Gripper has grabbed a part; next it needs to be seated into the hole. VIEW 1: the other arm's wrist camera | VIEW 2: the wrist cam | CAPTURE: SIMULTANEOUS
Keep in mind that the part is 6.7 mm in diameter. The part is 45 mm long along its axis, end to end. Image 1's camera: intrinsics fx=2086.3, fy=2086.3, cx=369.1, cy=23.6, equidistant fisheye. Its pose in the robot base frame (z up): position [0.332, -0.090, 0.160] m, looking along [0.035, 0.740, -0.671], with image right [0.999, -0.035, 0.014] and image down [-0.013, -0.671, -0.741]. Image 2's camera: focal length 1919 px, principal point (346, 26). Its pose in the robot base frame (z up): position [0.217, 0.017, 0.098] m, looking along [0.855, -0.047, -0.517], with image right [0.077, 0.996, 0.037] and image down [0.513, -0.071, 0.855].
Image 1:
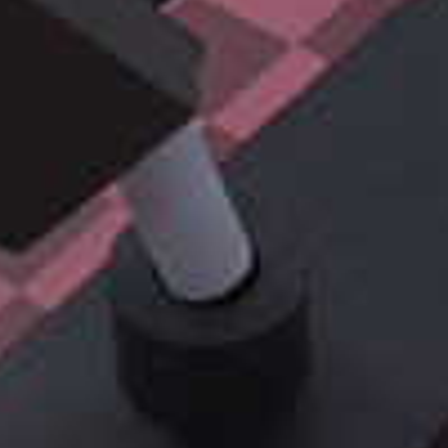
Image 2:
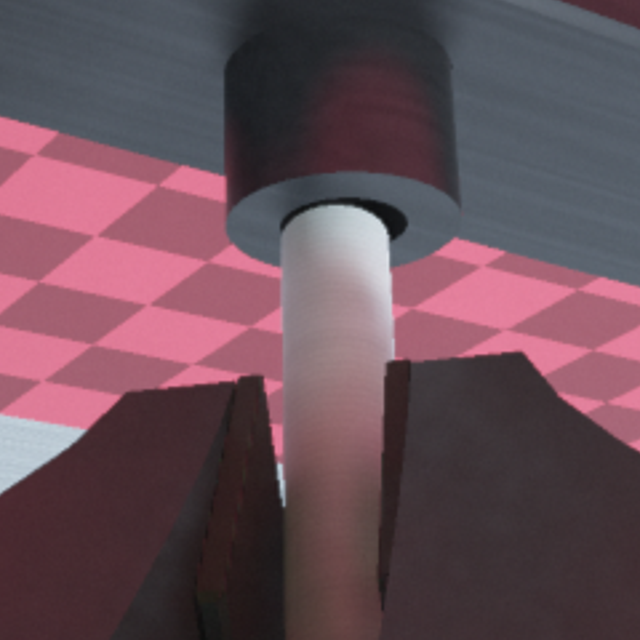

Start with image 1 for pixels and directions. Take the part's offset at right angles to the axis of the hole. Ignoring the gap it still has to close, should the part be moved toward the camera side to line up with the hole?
No
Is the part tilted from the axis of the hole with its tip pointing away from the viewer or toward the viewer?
Toward
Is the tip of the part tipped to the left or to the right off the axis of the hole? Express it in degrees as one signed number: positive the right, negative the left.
15
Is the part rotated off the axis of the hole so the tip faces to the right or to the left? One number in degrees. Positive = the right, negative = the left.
15
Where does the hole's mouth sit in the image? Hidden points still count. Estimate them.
(207, 266)
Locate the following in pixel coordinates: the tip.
(206, 263)
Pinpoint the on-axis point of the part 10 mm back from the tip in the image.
(162, 170)
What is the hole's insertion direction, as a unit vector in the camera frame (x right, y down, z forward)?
[-0.01, 0.74, 0.67]
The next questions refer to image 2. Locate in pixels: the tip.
(334, 240)
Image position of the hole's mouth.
(343, 225)
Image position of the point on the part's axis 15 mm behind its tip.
(341, 444)
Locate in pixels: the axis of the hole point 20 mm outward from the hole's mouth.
(356, 543)
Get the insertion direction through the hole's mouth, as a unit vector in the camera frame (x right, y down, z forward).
[-0.04, -0.86, 0.52]
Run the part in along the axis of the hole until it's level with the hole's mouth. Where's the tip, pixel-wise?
(334, 226)
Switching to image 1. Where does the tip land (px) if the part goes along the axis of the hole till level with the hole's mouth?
(207, 272)
